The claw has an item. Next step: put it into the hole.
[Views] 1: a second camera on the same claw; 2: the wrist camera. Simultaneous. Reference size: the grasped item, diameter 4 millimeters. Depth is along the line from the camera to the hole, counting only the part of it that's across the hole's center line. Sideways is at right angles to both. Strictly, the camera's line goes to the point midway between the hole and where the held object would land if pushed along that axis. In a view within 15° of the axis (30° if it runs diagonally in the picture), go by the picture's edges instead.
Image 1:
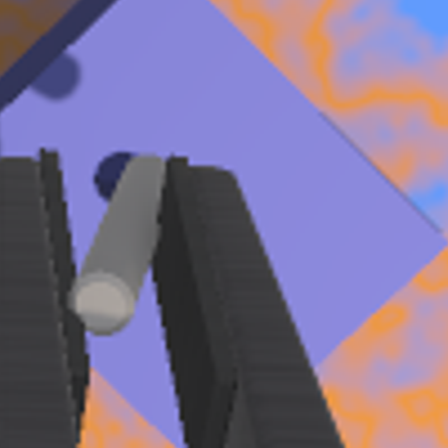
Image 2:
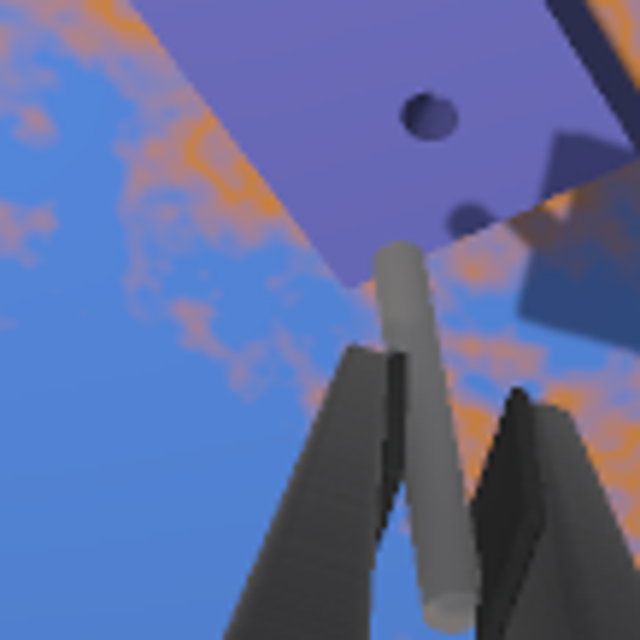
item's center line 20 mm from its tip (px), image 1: [124, 244]
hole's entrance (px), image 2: [429, 118]

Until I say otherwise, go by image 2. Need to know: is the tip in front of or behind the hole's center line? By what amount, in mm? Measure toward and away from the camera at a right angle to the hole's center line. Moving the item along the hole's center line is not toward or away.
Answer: 4.1 mm behind

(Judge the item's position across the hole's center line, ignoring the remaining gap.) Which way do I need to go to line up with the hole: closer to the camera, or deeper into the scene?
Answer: Closer to the camera.
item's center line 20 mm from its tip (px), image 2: [428, 447]

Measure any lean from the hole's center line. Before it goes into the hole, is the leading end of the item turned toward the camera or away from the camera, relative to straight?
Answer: toward

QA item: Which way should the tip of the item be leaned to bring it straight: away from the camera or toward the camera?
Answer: The tip should be leaned 3° away from the camera.
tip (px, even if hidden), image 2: [397, 257]
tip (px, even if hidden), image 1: [149, 178]
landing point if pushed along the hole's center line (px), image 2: [419, 160]
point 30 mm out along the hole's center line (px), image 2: [380, 343]
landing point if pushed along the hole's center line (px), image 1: [122, 131]
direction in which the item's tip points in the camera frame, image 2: [-0.12, -0.68, 0.72]
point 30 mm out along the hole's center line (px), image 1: [186, 298]

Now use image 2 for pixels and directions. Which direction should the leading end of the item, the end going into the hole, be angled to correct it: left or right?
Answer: right

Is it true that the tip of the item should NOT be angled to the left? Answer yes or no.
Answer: yes
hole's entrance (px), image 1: [122, 179]
